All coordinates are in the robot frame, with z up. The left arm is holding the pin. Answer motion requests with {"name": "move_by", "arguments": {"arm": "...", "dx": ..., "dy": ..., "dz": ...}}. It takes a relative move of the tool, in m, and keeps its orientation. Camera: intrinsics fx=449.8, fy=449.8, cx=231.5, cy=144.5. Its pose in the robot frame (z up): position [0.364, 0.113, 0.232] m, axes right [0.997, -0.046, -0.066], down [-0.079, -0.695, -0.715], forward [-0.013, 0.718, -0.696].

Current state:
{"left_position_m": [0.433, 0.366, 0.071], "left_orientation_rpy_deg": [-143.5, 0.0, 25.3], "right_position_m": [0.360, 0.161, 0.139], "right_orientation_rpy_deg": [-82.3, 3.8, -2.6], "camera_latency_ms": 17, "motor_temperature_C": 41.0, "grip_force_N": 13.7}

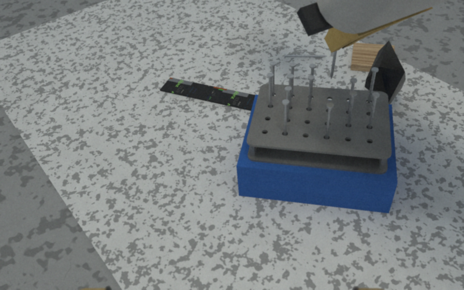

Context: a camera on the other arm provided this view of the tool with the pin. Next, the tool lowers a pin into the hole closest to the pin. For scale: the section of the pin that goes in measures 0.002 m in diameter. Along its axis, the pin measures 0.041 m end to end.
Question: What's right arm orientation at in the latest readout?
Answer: [-82.3, 3.8, -2.6]
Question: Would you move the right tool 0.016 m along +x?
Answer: {"name": "move_by", "arguments": {"arm": "right", "dx": 0.016, "dy": 0.000, "dz": 0.000}}
